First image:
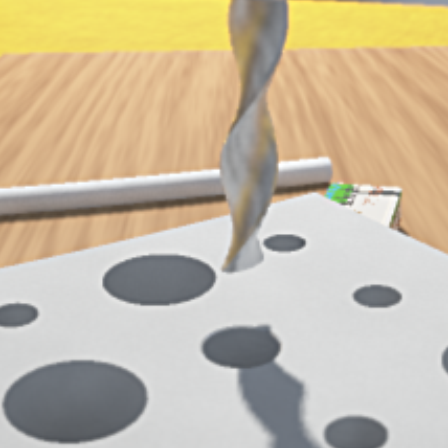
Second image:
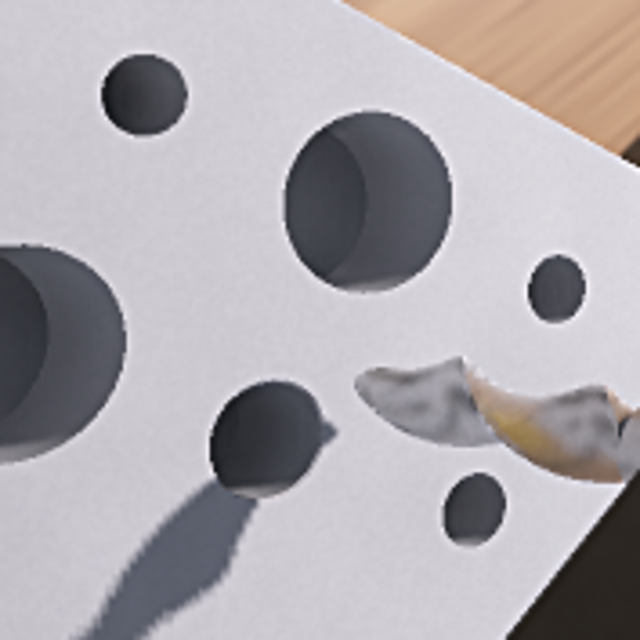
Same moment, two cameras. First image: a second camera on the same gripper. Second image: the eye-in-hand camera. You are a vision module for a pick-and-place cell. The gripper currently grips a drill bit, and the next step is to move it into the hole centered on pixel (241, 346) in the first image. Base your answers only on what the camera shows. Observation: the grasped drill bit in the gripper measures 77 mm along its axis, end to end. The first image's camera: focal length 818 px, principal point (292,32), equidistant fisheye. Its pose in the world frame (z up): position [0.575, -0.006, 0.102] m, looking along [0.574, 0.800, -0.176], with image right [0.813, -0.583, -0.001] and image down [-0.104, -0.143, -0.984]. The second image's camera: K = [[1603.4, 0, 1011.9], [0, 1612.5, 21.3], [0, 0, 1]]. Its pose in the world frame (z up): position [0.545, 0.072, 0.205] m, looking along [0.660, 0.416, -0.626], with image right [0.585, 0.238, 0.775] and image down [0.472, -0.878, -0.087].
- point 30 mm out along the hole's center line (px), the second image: (423,464)
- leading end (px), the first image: (242,263)
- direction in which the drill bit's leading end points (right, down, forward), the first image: [-0.07, 0.98, 0.19]
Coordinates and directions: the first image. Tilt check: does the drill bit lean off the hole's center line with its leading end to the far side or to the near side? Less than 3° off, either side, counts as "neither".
neither
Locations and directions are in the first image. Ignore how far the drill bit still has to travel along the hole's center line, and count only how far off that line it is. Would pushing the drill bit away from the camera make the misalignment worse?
Yes
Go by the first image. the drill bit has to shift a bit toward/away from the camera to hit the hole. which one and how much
toward, 10.0 mm
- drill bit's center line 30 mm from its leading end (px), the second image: (567,426)
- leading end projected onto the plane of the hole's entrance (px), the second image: (346,381)
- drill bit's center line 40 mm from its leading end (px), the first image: (258,11)
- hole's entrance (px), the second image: (267,440)
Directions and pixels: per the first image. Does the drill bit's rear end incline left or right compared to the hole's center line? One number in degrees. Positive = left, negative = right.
-4
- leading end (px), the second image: (391,386)
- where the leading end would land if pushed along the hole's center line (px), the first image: (244,313)
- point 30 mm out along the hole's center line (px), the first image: (236,159)
